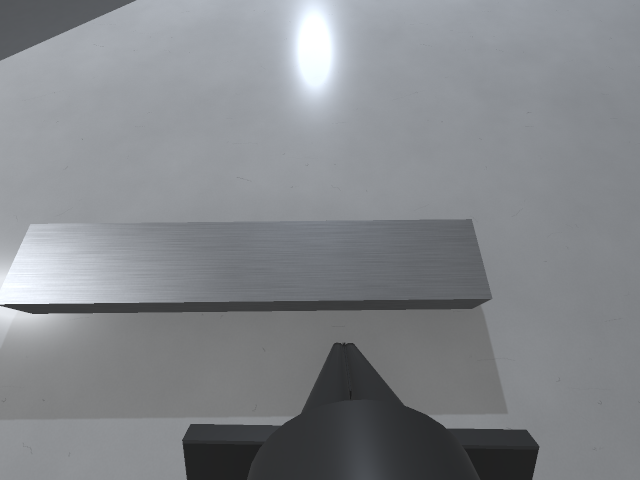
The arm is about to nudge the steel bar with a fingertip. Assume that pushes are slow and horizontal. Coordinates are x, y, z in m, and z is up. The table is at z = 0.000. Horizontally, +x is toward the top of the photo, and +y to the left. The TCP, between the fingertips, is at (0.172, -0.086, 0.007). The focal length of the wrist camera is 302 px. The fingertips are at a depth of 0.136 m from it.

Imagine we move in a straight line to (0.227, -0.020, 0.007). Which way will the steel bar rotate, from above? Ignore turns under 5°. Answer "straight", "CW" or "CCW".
straight
